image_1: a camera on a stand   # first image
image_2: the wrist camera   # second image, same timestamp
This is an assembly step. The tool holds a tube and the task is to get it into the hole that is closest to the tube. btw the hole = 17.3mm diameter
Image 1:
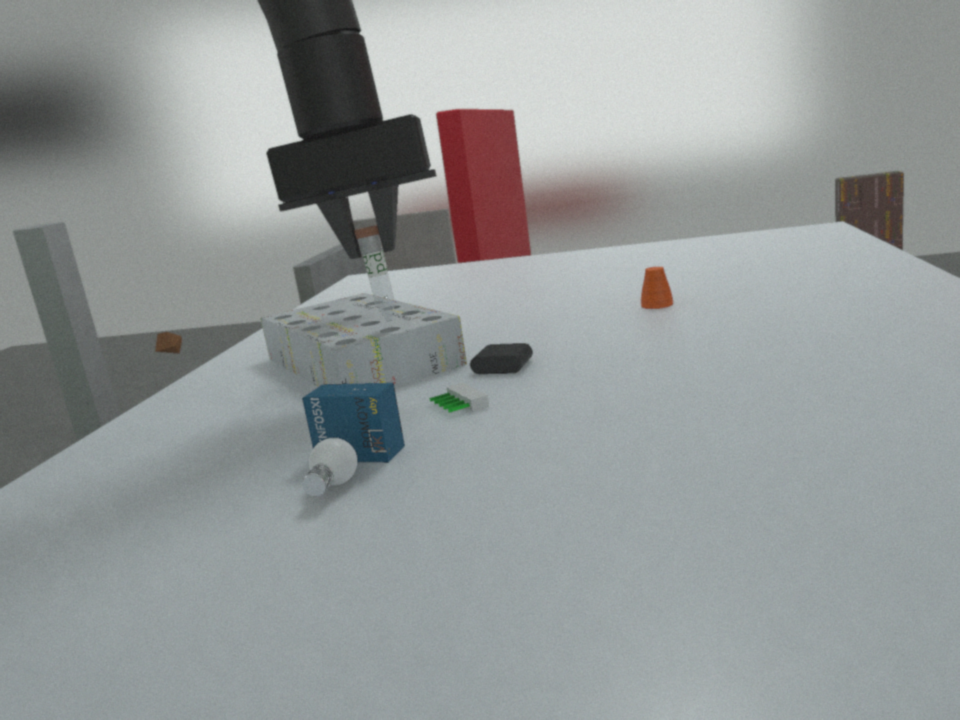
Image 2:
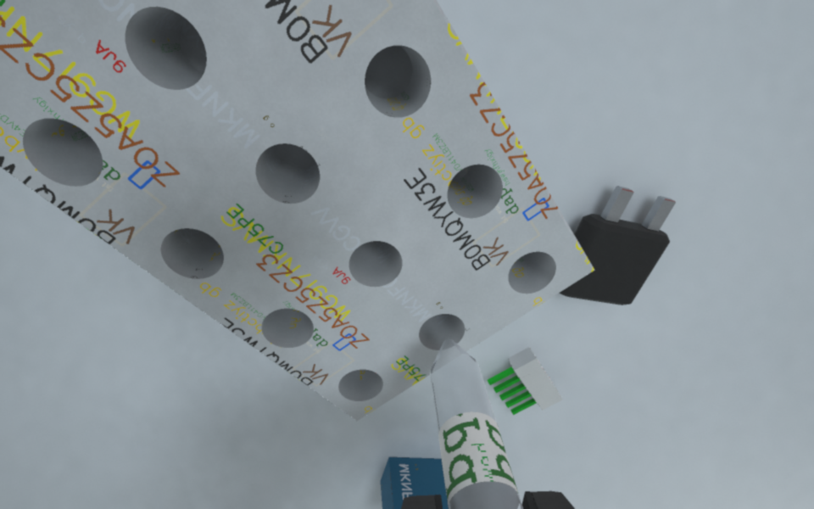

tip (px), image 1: [389, 320]
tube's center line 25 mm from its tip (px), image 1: [382, 290]
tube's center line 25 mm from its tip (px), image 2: [460, 398]
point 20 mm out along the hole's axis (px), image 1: [385, 305]
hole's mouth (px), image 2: [442, 332]
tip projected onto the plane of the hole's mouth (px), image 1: [391, 329]
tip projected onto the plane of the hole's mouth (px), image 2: [444, 330]
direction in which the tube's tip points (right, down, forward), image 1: [0.21, 0.95, 0.22]
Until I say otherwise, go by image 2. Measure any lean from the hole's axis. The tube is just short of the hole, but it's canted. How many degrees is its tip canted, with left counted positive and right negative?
-4°
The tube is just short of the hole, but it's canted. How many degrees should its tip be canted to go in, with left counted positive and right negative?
+4°
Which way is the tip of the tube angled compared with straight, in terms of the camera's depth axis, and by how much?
Away from the camera, 5°
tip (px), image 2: [448, 343]
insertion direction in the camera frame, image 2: [-0.13, -0.49, 0.86]
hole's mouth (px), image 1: [389, 329]
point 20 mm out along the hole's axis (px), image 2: [454, 373]
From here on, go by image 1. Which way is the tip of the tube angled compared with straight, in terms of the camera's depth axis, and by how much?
Toward the camera, 4°
